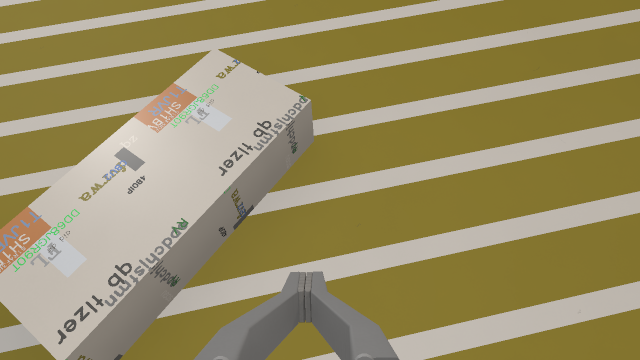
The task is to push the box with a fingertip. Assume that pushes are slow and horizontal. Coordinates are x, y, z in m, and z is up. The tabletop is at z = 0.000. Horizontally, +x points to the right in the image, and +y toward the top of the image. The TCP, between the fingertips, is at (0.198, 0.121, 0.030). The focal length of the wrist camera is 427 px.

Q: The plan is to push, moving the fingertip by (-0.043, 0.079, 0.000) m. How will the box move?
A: It slides, and turns counterclockwise by about 25° (seen from above).

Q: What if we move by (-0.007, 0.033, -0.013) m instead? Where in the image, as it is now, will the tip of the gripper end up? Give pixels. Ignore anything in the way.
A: (295, 224)

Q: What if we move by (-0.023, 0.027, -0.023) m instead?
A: (262, 244)
